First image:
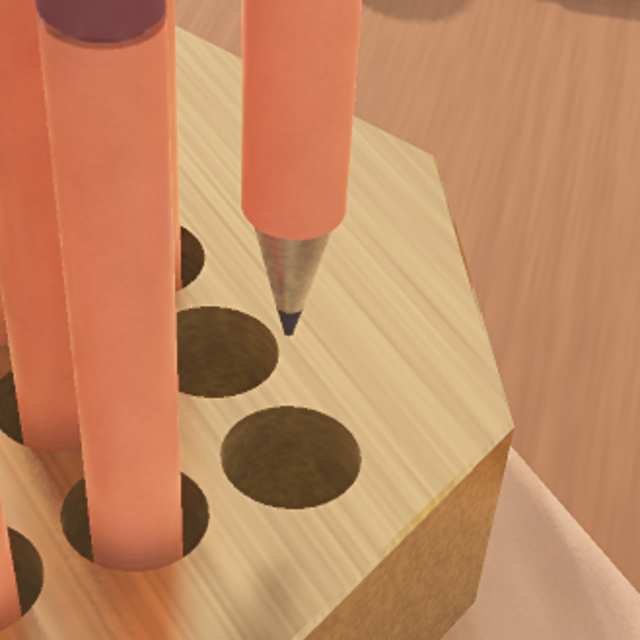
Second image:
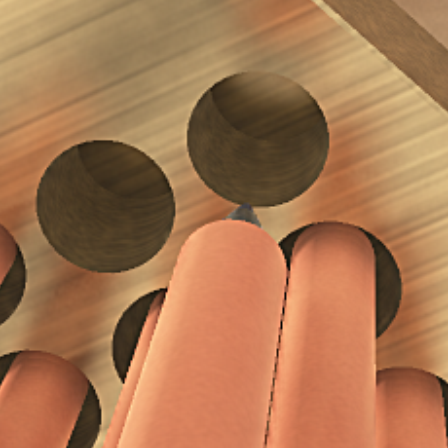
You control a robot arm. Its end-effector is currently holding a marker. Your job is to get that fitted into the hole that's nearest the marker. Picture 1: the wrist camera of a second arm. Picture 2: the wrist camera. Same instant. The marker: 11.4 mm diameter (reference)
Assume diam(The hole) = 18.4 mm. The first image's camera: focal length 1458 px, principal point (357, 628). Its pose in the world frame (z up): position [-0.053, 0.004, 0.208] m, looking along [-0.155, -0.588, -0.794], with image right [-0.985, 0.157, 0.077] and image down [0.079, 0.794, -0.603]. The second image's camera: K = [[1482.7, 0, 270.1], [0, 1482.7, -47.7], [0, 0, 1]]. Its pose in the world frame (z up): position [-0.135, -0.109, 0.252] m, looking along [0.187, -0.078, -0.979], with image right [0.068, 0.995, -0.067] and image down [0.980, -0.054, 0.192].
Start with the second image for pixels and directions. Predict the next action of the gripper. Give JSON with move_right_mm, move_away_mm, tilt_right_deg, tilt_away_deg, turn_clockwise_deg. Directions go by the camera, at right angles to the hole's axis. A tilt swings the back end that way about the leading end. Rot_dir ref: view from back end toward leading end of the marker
{"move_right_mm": -0.5, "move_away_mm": -1.1, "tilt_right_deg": 0, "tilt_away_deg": 0, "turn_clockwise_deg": 0}

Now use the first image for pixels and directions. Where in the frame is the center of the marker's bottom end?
(288, 332)

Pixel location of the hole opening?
(291, 456)

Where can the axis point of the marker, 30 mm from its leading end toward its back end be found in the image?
(297, 107)

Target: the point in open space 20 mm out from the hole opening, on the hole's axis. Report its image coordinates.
(297, 338)

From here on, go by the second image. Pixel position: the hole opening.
(257, 139)

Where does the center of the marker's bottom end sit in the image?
(246, 207)

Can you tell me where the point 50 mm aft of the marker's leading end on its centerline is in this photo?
(195, 432)

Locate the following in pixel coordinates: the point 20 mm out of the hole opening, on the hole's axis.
(244, 194)

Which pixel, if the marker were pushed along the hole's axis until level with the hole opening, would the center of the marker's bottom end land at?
(259, 148)

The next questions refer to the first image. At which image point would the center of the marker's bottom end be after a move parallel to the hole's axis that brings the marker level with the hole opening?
(282, 457)
